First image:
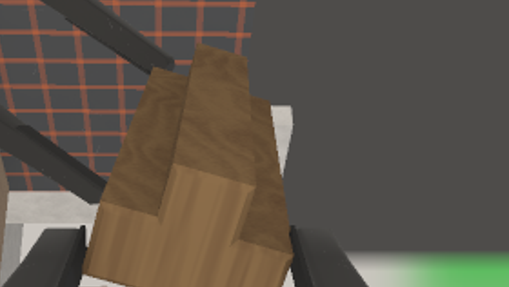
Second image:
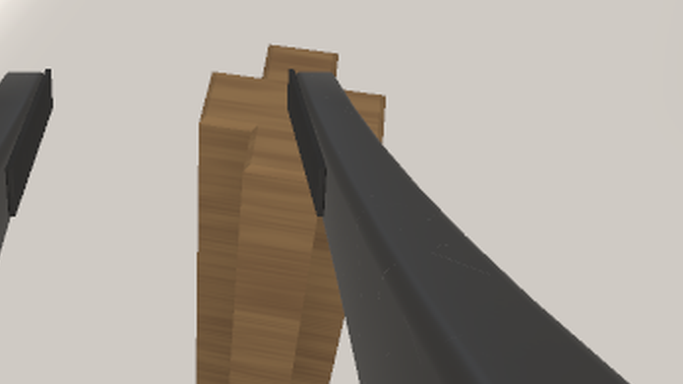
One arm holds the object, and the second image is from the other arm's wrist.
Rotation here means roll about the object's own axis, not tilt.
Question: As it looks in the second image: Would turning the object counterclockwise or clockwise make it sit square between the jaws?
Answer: Clockwise

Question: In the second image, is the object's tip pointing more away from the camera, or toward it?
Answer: Toward

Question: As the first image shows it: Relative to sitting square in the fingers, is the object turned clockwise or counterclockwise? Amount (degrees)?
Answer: Clockwise, 16.3 degrees

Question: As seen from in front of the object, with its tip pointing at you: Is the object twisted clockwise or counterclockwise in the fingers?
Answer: Counterclockwise

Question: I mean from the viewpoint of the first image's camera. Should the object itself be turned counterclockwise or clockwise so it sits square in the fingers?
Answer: Counterclockwise
